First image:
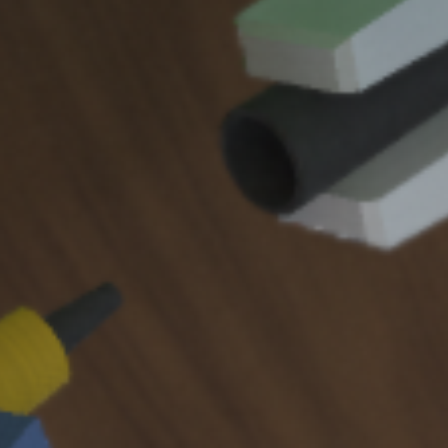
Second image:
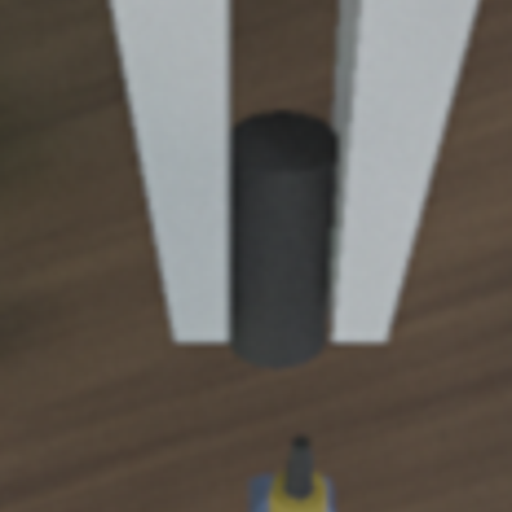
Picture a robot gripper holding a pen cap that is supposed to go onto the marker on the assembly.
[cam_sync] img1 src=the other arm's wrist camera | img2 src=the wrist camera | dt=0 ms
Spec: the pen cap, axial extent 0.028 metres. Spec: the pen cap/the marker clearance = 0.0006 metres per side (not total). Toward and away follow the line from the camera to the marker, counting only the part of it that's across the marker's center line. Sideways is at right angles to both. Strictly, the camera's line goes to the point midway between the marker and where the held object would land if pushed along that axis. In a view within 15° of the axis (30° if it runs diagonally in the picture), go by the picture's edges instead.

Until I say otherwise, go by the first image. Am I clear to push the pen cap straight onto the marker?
No. Move the pen cap 2.4 mm toward the bottom of the picture and 3.4 mm further from the camera. Then slide it straight on.
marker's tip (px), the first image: [113, 294]
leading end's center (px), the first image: [260, 163]
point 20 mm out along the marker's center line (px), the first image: [254, 196]
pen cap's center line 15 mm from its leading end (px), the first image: [354, 102]
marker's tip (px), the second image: [301, 442]
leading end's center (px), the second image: [276, 336]
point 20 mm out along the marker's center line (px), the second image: [307, 329]
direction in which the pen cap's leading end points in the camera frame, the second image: [0.00, 0.74, 0.68]
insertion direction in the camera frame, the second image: [0.00, 0.74, 0.68]
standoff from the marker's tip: 20.3 mm
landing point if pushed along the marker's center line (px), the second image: [272, 450]
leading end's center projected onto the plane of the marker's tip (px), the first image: [113, 261]

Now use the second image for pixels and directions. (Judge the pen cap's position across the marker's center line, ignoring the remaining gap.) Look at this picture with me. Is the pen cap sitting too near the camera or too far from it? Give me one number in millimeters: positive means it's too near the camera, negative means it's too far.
+1.8 mm
